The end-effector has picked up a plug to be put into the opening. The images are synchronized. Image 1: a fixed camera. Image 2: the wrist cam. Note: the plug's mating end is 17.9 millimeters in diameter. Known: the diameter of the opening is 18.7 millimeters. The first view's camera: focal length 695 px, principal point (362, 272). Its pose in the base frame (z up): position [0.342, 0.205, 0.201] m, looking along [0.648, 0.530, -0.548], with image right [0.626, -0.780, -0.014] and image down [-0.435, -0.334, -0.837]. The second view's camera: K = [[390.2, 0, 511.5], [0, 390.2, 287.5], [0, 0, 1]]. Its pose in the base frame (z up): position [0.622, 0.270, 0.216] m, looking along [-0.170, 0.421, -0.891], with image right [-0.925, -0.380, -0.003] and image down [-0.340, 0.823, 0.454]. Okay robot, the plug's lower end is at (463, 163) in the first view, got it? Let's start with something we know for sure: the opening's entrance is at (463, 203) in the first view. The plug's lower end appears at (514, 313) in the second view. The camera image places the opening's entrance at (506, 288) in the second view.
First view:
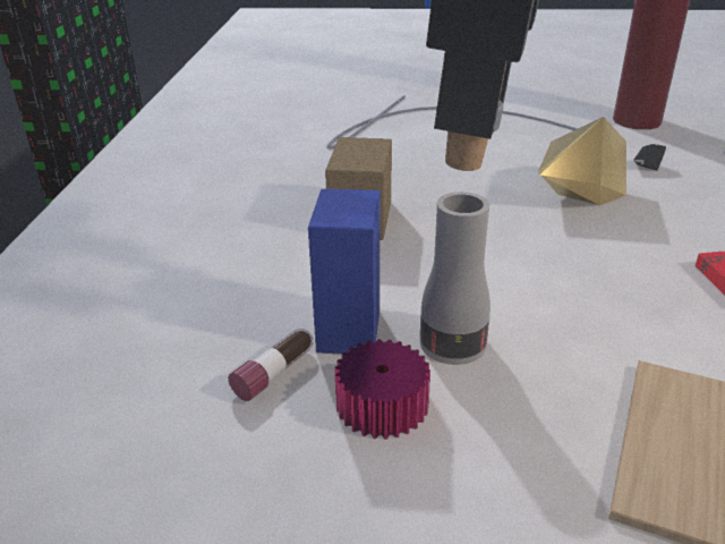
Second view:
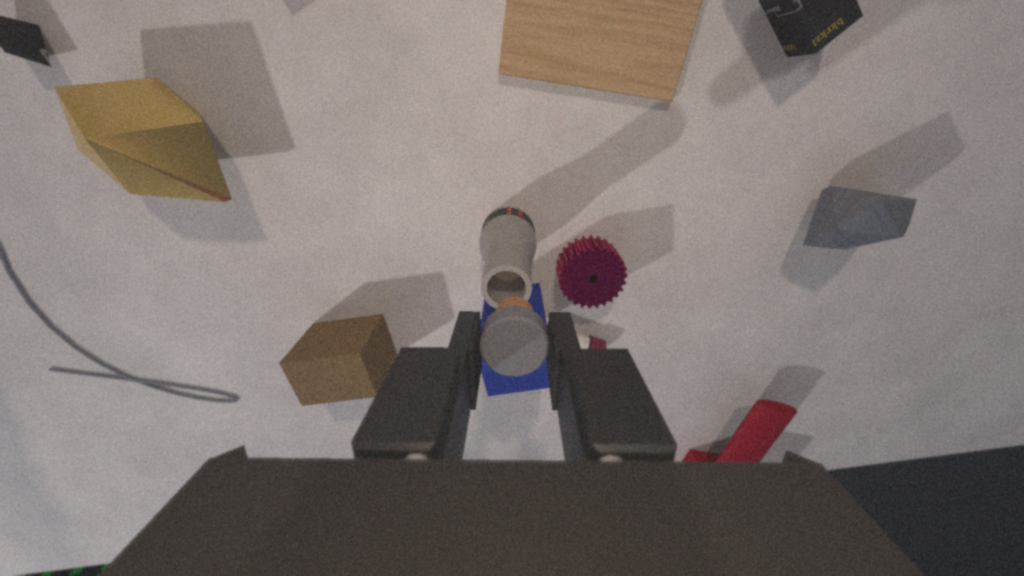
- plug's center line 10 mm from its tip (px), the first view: (466, 141)
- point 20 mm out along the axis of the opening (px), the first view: (466, 163)
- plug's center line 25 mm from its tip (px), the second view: (514, 343)
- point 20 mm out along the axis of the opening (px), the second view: (505, 309)
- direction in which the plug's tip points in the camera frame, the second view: [0.01, -0.37, 0.93]
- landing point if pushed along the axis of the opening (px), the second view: (514, 290)
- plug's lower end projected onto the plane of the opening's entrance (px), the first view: (460, 207)

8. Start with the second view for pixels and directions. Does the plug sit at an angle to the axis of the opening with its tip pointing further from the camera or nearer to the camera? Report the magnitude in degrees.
further, 5°

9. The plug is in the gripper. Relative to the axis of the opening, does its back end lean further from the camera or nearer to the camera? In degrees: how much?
nearer, 5°

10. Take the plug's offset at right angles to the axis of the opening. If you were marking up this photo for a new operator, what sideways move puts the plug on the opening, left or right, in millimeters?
Left, 3.8 mm

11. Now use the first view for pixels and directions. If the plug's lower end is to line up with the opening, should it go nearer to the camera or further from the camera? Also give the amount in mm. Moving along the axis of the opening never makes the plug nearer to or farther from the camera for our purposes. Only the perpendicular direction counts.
further, 3.7 mm

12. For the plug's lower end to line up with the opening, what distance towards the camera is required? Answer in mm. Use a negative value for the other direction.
-3.7
